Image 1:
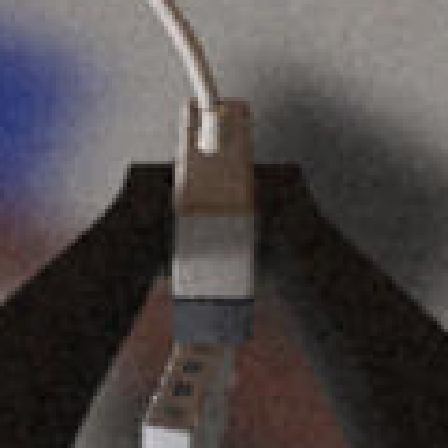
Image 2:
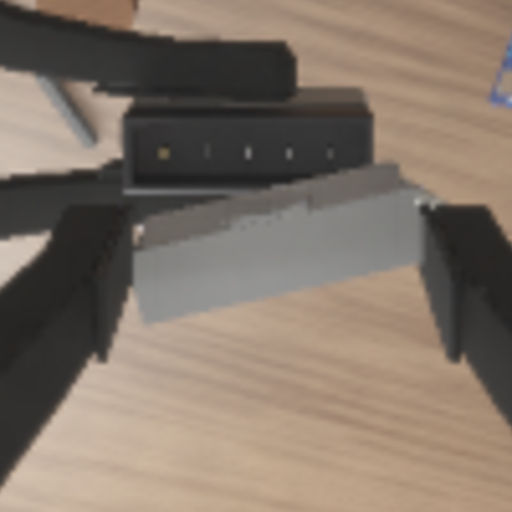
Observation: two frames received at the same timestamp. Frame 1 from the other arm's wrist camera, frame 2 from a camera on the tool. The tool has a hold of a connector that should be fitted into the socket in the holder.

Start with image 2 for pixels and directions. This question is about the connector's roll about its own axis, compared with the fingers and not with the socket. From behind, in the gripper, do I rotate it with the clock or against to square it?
with
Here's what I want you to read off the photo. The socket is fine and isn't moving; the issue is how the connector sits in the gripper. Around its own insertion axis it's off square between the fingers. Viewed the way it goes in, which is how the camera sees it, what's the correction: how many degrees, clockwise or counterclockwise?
13 degrees clockwise
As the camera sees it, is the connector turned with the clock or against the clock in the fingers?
against
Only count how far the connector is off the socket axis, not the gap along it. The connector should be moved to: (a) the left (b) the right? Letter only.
a
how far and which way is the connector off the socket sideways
4.2 mm right
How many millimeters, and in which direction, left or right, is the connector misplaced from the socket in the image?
4.2 mm, right
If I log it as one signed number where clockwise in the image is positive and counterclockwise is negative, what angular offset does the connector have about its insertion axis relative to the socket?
-13°
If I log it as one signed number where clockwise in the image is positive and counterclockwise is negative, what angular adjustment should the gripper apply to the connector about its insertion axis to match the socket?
13°
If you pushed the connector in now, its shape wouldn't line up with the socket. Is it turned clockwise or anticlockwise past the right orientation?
It's turned anticlockwise past it.
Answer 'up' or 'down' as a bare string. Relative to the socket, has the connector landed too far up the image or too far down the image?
down
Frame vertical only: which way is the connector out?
Toward the bottom
